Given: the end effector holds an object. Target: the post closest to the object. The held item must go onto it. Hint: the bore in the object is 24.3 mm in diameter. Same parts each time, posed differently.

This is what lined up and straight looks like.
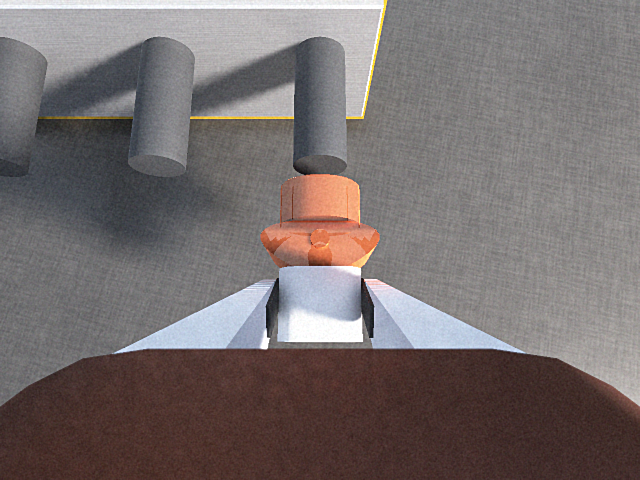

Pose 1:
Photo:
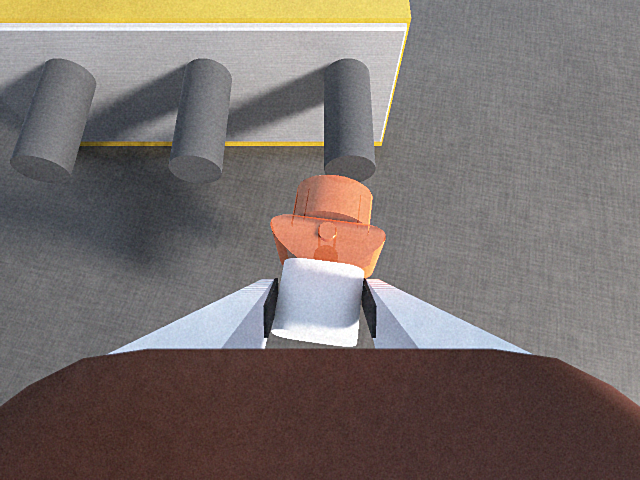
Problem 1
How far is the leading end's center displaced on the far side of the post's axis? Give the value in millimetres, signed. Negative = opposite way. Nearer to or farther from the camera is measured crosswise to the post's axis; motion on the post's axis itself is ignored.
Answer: -0.5

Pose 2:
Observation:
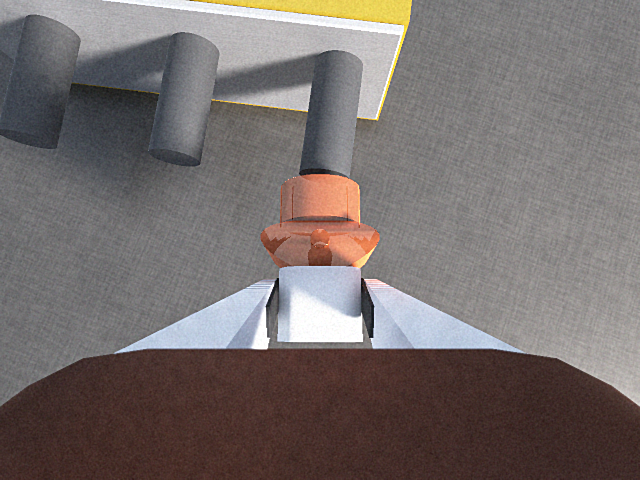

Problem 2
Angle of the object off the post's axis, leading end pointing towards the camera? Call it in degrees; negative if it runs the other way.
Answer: -6.2

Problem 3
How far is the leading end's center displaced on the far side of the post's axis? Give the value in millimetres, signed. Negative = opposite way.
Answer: -13.6

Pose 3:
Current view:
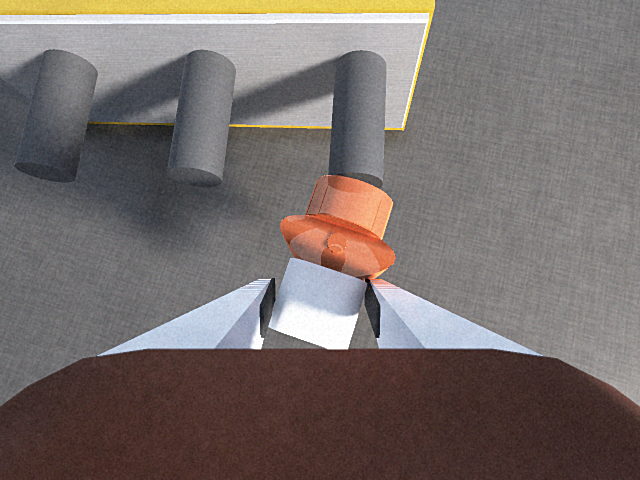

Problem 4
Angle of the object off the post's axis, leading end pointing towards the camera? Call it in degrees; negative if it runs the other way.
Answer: 0.8

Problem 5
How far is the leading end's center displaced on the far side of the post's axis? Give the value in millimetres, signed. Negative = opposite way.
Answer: 0.0

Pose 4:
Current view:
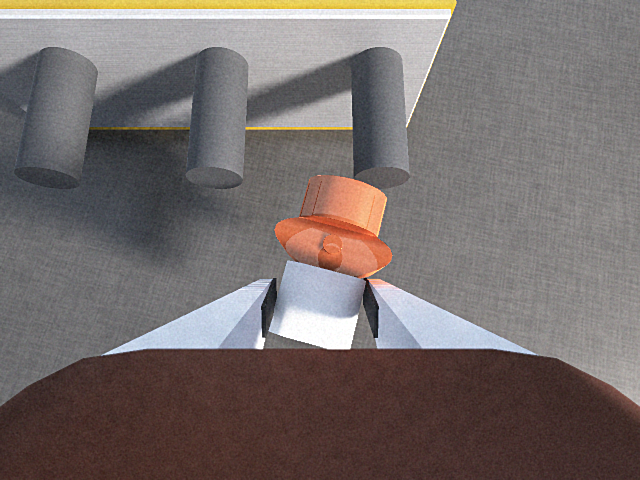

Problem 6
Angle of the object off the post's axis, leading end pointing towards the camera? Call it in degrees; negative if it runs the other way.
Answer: 3.8

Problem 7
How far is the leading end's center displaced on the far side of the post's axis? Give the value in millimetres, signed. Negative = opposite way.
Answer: -2.1

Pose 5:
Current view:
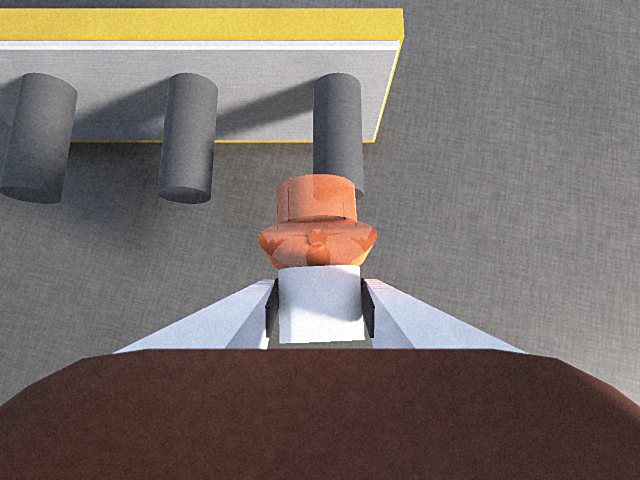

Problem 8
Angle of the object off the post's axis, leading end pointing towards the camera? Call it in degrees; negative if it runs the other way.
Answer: 0.3

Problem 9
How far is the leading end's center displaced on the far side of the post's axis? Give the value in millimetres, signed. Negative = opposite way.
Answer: -12.7

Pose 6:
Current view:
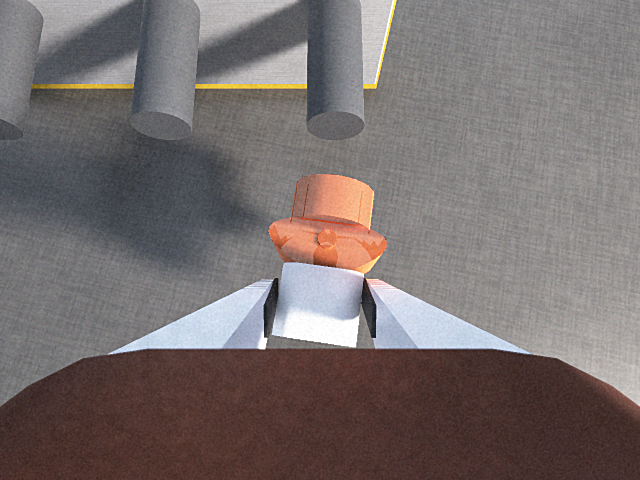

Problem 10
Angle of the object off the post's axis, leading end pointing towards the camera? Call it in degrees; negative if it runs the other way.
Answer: -1.1

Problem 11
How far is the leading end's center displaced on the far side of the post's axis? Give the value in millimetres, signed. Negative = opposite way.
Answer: 14.7
